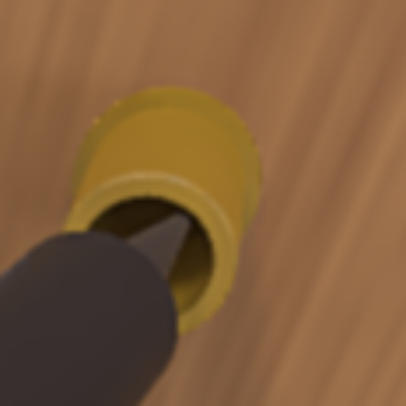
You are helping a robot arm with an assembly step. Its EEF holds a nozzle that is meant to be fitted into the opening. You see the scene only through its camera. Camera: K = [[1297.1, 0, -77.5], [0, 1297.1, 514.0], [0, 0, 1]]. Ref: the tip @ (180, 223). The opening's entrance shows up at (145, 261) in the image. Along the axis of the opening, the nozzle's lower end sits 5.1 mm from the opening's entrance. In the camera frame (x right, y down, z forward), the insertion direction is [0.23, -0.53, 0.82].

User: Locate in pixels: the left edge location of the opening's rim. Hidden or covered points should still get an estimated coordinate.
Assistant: (79, 247)
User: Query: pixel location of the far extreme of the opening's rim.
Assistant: (131, 322)
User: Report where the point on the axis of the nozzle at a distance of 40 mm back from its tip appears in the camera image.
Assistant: (25, 387)
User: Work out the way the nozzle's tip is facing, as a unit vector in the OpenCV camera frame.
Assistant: [0.45, -0.49, 0.74]
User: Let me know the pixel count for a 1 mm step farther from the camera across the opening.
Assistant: 8.8
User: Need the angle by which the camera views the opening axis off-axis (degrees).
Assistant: 22°
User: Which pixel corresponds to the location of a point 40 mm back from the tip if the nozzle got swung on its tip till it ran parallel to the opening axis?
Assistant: (142, 402)
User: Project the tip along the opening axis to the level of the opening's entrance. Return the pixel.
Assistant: (183, 206)
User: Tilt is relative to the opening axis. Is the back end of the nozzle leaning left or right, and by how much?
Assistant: Left, 13°
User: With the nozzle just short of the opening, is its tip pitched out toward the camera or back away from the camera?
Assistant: Out toward the camera
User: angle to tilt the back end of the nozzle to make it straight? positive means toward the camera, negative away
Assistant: +2°
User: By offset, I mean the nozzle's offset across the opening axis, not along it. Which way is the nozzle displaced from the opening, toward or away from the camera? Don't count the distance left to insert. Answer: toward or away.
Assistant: toward
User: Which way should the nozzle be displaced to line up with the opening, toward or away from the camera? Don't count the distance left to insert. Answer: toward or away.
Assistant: away
